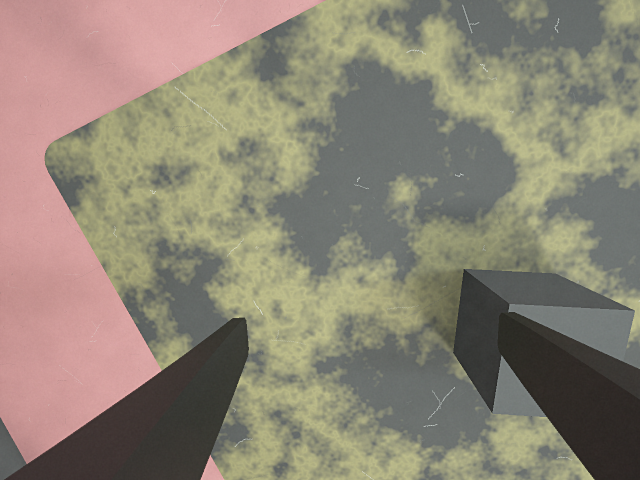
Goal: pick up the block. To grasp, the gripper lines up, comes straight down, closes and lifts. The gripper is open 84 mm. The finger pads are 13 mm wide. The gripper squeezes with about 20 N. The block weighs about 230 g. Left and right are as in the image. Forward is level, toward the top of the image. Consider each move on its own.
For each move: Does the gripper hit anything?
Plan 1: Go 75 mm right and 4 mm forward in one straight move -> No
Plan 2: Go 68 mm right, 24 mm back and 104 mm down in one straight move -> Yes
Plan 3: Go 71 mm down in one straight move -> No
